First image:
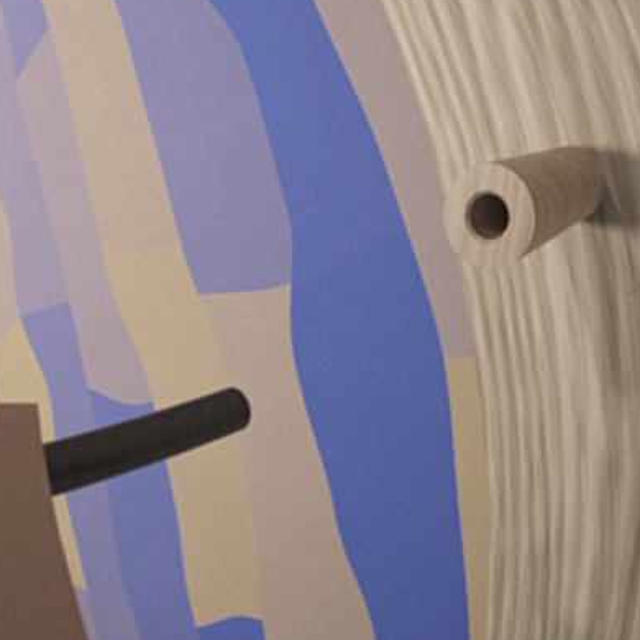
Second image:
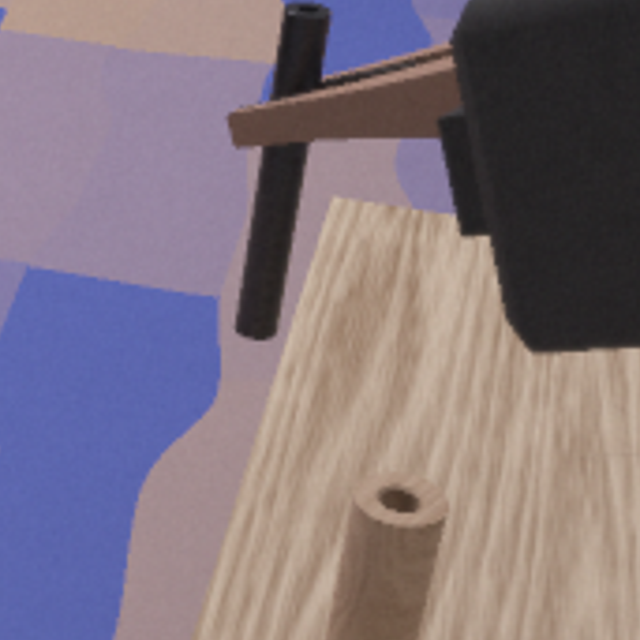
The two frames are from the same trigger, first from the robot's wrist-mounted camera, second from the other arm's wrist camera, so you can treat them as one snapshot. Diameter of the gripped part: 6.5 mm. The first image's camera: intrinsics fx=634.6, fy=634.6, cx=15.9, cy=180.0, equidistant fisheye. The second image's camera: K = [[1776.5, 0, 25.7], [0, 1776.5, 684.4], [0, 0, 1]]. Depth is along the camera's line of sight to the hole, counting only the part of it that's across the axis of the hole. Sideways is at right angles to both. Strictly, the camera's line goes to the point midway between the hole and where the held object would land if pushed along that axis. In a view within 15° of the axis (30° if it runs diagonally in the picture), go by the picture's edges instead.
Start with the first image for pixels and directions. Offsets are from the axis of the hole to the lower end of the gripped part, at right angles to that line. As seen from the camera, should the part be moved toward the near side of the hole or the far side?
near

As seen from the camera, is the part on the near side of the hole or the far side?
far

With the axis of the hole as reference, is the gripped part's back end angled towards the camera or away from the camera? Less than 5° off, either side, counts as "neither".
neither

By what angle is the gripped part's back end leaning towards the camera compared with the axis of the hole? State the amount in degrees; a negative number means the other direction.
1

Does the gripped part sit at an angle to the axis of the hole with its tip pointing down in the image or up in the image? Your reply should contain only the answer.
Down

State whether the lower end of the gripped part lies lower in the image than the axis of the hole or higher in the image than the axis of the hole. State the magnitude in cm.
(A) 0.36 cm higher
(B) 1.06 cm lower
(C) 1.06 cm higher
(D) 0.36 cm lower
B

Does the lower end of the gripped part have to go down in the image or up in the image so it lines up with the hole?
Up
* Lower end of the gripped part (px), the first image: (234, 409)
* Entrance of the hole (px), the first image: (487, 217)
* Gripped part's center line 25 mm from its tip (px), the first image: (81, 460)
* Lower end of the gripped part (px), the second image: (255, 329)
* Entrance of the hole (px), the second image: (401, 498)
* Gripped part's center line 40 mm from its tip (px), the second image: (299, 64)
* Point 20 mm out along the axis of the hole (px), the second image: (423, 395)
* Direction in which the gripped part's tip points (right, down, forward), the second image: [-0.07, 0.78, 0.62]
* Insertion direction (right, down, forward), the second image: [-0.04, 0.76, 0.65]
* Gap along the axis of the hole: 3.57 cm
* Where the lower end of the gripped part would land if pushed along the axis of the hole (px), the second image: (228, 525)
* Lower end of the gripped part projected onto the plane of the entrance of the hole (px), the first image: (374, 343)
